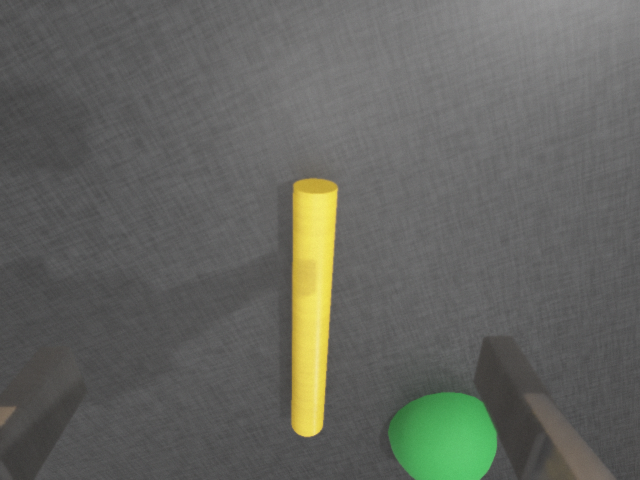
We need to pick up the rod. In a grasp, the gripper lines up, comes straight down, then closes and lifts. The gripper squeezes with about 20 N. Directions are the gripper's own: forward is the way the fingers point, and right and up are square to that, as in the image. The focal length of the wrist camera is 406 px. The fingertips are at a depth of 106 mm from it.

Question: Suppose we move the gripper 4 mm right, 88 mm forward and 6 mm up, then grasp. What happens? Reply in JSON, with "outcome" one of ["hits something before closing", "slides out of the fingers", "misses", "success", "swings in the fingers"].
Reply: {"outcome": "success"}

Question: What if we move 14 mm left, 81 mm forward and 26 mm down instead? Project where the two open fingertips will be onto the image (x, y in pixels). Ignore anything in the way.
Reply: (152, 281) and (375, 276)

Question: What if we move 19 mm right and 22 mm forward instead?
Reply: (177, 314) and (511, 306)

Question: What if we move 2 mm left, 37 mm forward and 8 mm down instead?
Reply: (134, 307) and (431, 301)

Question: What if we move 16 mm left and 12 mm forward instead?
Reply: (43, 340) and (406, 331)

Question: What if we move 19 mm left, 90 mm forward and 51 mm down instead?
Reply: (159, 312) and (361, 307)
